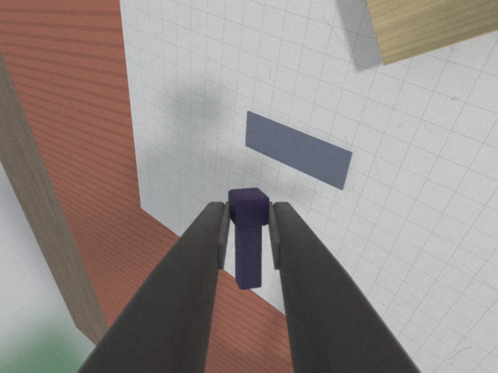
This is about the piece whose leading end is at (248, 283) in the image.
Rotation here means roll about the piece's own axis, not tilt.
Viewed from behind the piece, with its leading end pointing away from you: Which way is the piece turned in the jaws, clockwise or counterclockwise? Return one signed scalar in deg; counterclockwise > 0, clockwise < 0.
16

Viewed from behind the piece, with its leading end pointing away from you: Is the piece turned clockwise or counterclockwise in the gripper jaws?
Counterclockwise
